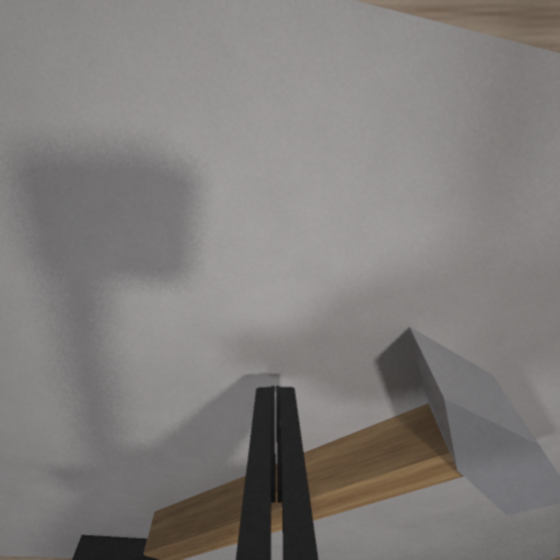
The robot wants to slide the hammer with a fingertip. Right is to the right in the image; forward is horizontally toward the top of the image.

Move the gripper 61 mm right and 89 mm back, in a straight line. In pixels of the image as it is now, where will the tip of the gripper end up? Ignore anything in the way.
[390, 489]

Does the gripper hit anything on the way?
Yes.

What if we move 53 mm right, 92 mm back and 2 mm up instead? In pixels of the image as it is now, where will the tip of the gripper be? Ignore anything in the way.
[376, 495]
